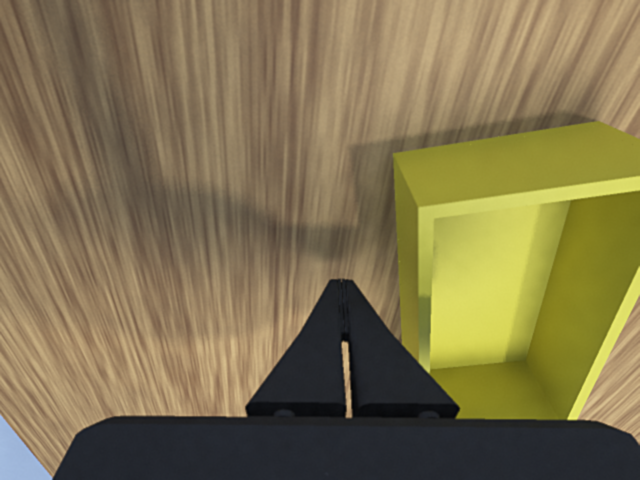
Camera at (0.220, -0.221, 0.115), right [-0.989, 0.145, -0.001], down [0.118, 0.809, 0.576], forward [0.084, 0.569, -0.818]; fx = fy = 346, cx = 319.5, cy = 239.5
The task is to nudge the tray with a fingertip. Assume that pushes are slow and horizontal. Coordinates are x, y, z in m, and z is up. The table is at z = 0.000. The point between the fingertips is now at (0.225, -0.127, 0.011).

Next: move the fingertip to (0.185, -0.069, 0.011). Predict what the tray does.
It slides, and turns counterclockwise by about 20° (seen from above).
